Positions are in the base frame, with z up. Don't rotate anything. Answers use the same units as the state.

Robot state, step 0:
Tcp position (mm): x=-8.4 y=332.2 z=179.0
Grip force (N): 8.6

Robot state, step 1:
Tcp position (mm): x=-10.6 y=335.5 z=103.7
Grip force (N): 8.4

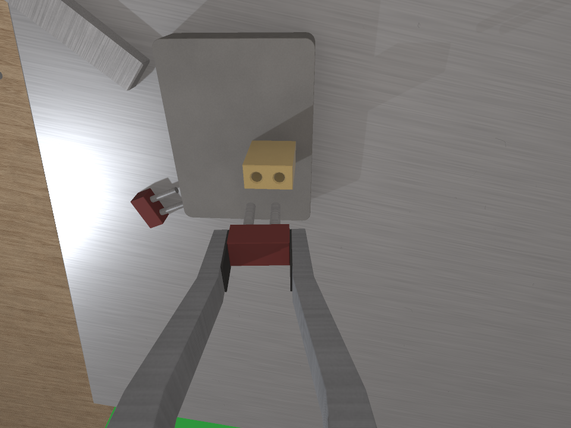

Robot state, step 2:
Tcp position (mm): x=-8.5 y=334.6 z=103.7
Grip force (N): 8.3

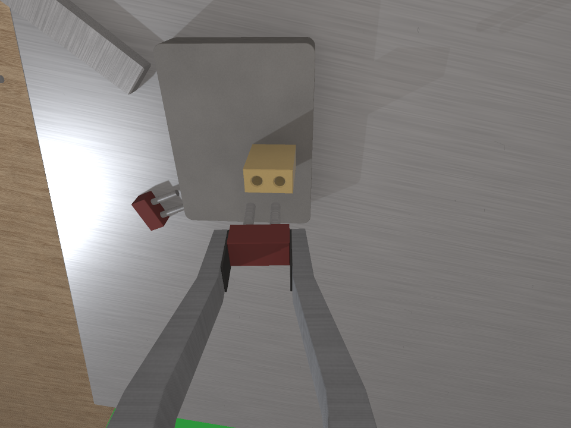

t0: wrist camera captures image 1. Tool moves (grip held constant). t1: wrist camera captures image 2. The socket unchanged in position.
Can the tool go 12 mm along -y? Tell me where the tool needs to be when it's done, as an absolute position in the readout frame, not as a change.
x=-8.5 y=322.6 z=103.7
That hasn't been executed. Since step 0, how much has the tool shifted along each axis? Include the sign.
x=-0.1 y=2.4 z=-75.3
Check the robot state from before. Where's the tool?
x=-8.5 y=334.6 z=103.7
